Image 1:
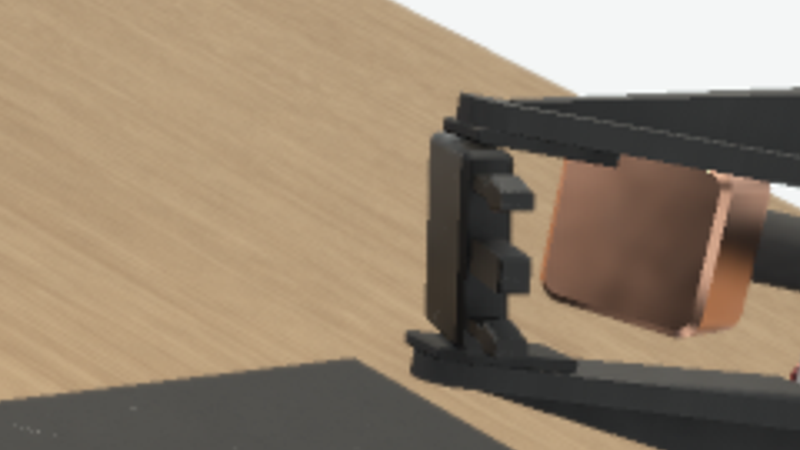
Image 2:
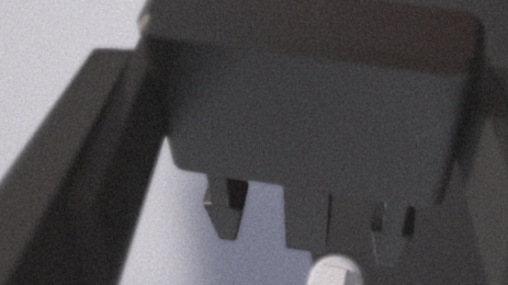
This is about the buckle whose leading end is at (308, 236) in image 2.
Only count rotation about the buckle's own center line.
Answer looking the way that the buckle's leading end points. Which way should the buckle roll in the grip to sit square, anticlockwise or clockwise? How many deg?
9° anticlockwise
